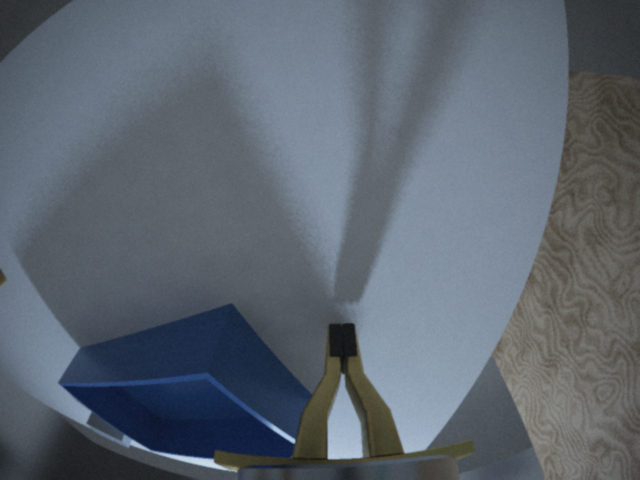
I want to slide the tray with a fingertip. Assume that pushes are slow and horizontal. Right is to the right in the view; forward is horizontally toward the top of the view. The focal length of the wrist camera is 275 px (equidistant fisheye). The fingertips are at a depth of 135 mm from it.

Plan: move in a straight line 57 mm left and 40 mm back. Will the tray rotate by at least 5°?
No

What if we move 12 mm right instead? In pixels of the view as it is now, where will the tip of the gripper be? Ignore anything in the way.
[363, 333]

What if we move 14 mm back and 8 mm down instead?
[338, 339]

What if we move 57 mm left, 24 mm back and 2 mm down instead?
[241, 355]
